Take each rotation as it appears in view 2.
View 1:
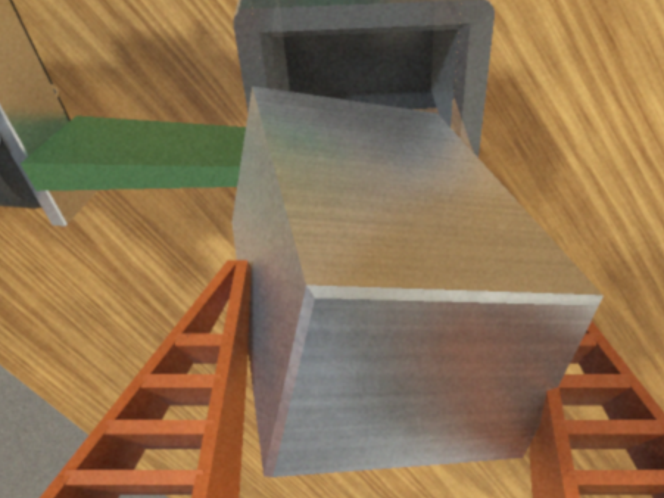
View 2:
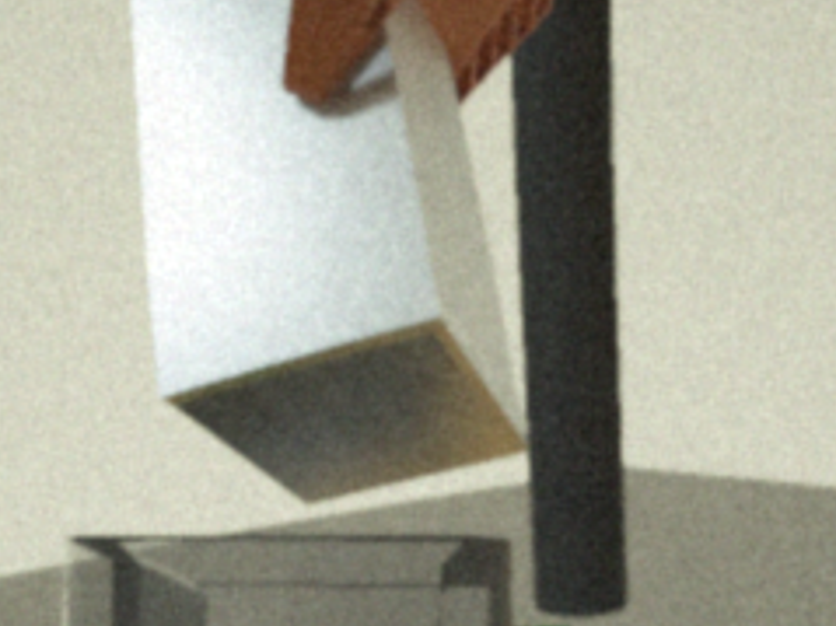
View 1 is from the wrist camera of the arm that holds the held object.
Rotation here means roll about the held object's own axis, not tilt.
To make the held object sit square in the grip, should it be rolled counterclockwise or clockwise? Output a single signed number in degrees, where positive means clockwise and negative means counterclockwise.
+14
